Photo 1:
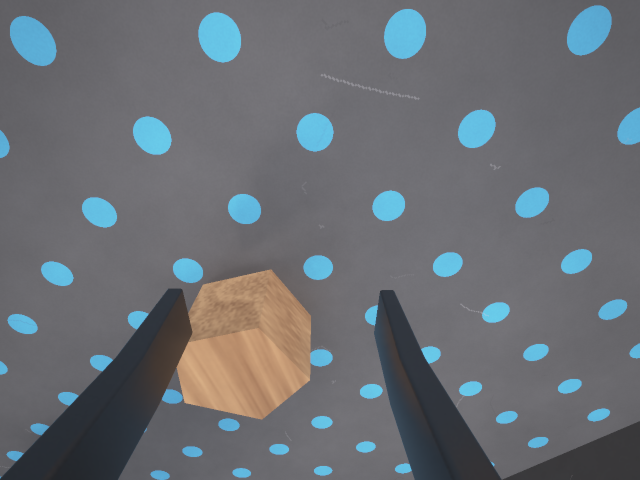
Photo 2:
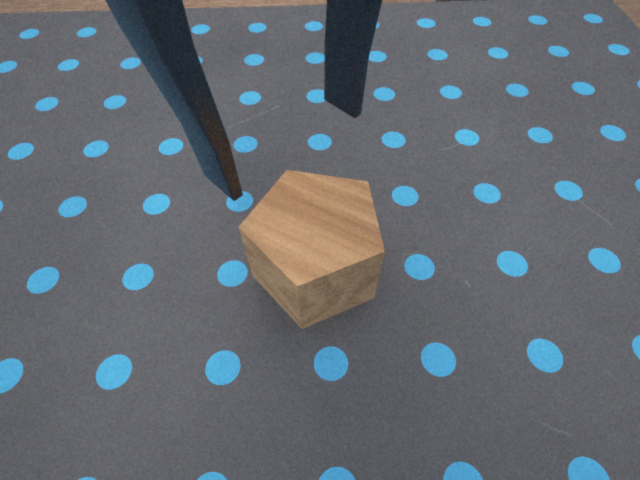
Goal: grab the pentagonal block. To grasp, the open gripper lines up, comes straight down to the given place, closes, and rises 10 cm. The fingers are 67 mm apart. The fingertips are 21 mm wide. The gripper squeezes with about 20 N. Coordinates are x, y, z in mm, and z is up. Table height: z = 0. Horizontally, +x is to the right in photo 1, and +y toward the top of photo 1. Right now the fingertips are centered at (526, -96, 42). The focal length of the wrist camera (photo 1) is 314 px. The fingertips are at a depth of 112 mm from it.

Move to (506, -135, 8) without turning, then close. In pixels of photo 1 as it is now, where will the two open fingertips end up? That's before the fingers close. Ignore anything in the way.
(187, 325) and (319, 326)

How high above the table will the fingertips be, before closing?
8 mm

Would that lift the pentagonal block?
Yes.
